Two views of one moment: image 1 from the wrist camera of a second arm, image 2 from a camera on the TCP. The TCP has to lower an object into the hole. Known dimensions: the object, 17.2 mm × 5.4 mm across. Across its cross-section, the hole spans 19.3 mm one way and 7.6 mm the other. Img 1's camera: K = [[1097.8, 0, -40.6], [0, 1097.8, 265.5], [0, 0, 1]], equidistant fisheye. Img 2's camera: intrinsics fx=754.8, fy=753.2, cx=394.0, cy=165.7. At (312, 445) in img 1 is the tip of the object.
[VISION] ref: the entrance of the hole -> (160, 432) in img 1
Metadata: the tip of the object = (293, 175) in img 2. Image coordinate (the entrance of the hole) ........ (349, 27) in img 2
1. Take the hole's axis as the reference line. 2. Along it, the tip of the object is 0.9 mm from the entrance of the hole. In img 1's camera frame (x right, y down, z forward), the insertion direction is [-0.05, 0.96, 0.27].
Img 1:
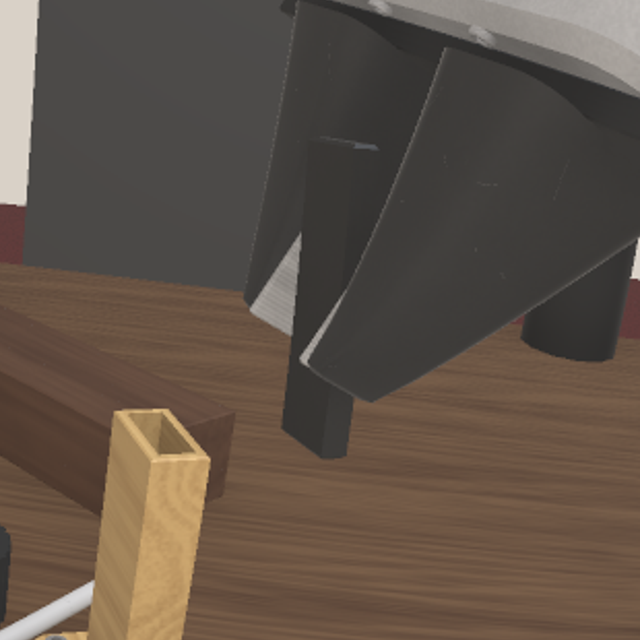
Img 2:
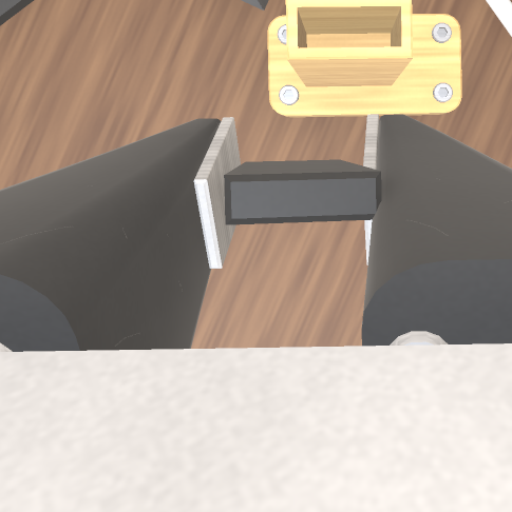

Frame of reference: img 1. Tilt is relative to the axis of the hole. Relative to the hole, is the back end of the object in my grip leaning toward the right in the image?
No
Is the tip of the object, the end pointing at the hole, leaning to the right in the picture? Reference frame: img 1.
Yes
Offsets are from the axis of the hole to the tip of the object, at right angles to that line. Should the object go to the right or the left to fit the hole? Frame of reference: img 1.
It should go to the left.
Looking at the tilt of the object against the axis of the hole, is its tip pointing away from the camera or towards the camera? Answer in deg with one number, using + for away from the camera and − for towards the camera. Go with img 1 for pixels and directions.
-5
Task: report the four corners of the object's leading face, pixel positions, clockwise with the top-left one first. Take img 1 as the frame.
(285, 432), (303, 431), (340, 458), (322, 459)
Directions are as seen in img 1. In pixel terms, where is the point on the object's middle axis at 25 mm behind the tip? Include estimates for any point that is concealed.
(327, 317)
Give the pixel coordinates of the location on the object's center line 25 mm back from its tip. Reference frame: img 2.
(296, 182)
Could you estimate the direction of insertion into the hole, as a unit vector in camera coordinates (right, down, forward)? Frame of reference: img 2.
[-0.06, -0.03, 1.00]
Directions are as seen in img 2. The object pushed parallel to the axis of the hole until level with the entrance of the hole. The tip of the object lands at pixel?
(293, 175)
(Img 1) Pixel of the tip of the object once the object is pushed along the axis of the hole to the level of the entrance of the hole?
(311, 449)
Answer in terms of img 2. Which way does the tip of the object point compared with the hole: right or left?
Left
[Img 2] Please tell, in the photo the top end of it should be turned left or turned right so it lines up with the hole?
left
